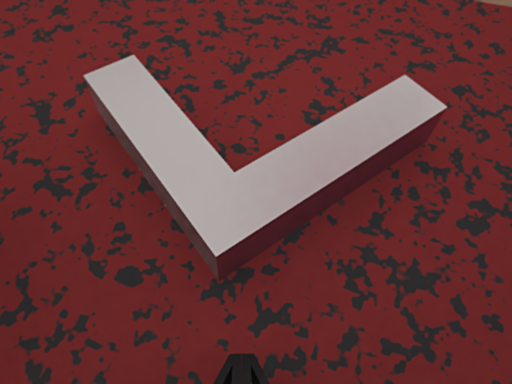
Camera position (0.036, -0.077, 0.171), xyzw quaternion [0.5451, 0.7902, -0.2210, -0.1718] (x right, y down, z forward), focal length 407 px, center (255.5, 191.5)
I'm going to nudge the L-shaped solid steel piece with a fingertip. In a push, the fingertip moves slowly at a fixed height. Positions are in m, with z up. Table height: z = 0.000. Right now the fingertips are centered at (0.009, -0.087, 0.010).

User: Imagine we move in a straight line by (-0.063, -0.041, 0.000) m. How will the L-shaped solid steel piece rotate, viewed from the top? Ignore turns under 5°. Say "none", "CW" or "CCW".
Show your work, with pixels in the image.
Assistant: The push goes from (241, 359) to (210, 192).
In the image, it goes mostly up.
The center of mass is at (253, 156).
The push's line passes left of the center of mass.
Pushing up, left of the center of mass, turns it clockwise.
Answer: CW
